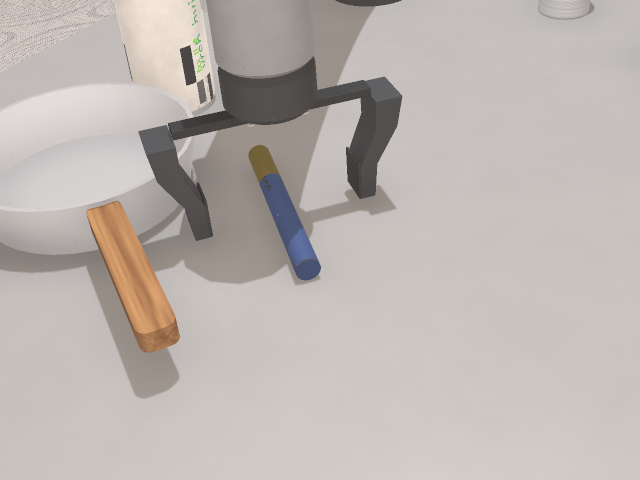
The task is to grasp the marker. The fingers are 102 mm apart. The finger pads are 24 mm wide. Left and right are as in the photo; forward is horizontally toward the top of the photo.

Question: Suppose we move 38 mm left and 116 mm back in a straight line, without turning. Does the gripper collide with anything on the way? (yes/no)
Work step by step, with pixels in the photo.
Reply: Path of the gripper's tip: (282, 208) to (208, 331)
Height above the table: 7 mm to 7 mm
After 48 mm, a finger hits the pan at (143, 250).
Answer: yes
